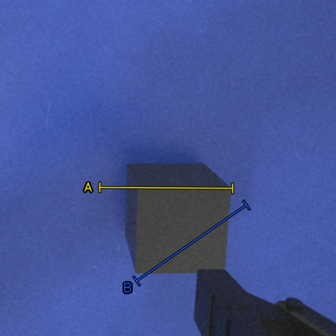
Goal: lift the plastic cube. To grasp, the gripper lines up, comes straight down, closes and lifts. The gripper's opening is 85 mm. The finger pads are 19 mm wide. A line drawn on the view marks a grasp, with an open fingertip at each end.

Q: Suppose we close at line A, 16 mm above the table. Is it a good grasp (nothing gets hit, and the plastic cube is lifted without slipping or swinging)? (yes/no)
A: yes
